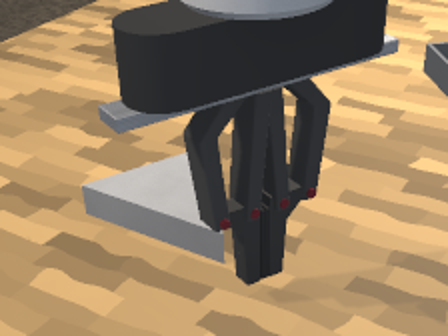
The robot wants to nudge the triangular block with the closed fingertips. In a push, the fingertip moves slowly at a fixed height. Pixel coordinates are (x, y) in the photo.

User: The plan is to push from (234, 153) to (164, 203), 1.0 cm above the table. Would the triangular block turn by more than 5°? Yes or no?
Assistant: Yes
